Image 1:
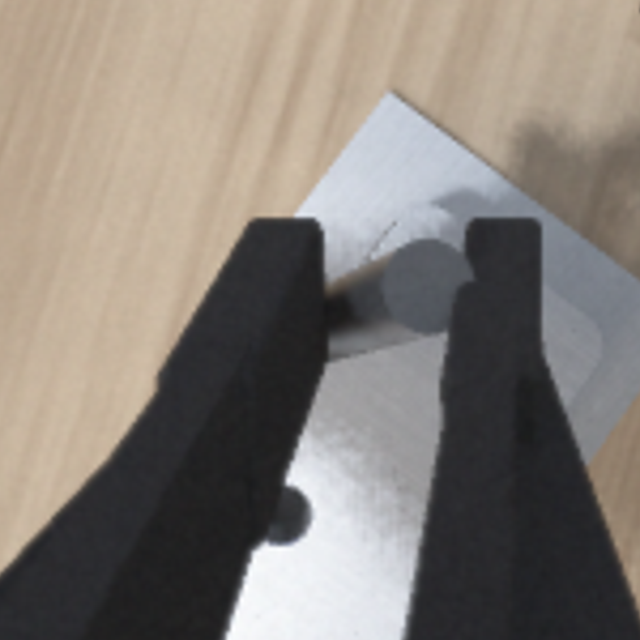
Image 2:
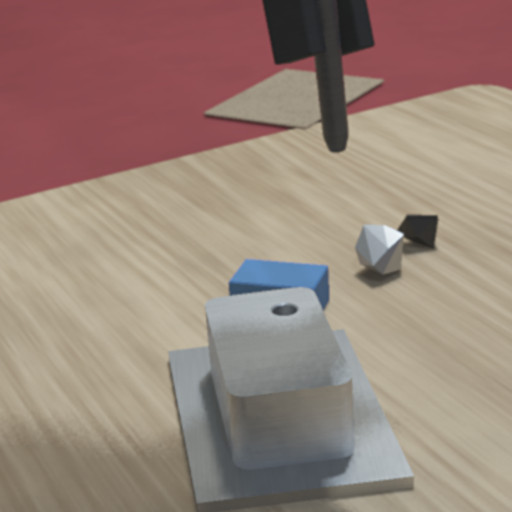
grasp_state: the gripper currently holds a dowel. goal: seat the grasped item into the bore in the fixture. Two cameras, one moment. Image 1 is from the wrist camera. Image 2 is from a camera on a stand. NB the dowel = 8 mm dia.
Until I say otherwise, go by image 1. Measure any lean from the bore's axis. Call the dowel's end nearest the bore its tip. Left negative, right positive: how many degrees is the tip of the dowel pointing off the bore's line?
-10°

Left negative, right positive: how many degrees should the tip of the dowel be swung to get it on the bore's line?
10°

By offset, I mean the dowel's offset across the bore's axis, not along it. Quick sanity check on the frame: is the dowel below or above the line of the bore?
Above

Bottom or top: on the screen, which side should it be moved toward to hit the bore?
bottom

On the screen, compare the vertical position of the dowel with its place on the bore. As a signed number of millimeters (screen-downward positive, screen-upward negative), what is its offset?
-29 mm

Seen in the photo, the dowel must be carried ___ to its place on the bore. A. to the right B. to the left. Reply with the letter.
B

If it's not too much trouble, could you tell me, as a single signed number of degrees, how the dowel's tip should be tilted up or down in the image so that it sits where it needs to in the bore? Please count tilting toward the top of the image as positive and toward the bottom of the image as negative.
+5°

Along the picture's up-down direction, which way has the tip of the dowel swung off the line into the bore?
Downward
